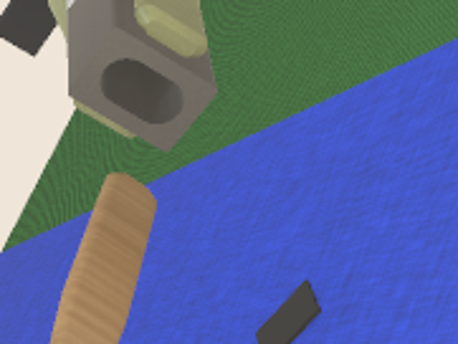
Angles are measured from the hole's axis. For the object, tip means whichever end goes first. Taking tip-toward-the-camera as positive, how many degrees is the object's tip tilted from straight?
-10.3 degrees
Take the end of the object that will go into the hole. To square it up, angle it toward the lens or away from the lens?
Toward the lens
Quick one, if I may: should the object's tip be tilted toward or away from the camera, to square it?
Toward
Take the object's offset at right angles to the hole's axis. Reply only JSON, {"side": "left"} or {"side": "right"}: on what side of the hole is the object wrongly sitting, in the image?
{"side": "left"}
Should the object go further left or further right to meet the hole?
right
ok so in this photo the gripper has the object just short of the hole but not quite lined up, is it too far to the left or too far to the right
too far to the left
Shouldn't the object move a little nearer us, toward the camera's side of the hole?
Yes
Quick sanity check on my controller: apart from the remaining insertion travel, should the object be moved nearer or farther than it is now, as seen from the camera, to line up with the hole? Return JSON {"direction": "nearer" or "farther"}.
{"direction": "nearer"}
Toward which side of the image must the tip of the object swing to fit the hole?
Left
